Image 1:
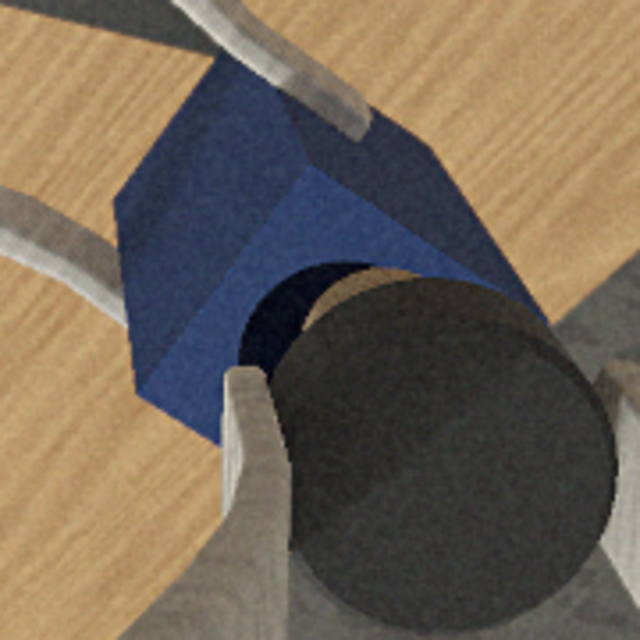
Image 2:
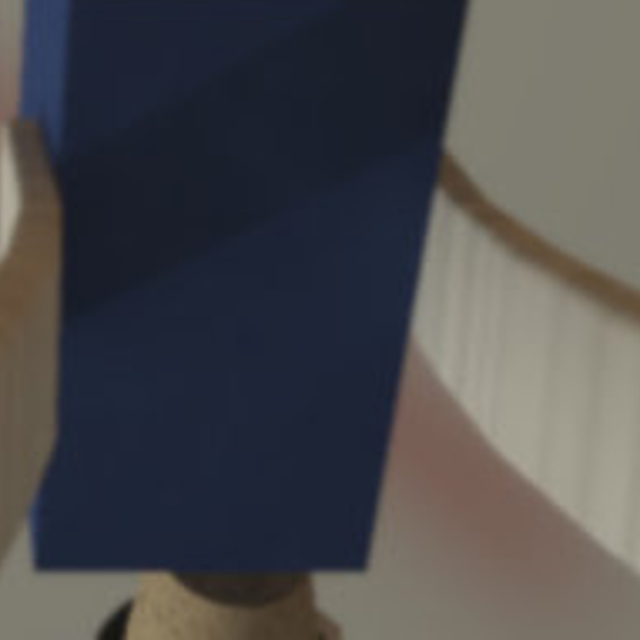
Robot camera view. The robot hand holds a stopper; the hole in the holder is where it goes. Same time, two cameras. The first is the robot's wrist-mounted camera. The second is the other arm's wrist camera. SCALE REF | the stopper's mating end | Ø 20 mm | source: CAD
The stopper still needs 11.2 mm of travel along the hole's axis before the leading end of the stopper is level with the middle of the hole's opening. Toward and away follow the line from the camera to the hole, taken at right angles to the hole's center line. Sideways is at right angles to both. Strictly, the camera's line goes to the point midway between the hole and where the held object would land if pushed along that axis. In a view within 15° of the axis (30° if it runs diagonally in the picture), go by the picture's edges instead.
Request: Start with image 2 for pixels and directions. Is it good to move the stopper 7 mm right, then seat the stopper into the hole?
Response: Not yet. That move goes the wrong way. Shift the stopper 7 mm left. Then slide it straight in.
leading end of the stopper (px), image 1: (381, 343)
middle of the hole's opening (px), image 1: (339, 356)
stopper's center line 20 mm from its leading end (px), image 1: (421, 430)
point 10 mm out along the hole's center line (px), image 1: (356, 397)
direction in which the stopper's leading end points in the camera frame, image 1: [-0.02, -0.25, 0.97]
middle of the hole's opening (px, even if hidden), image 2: (175, 447)
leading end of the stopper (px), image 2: (232, 545)
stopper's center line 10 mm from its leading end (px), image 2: (225, 616)
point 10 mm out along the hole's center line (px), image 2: (167, 521)
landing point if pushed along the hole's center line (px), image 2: (242, 462)
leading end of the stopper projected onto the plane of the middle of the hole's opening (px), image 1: (361, 299)
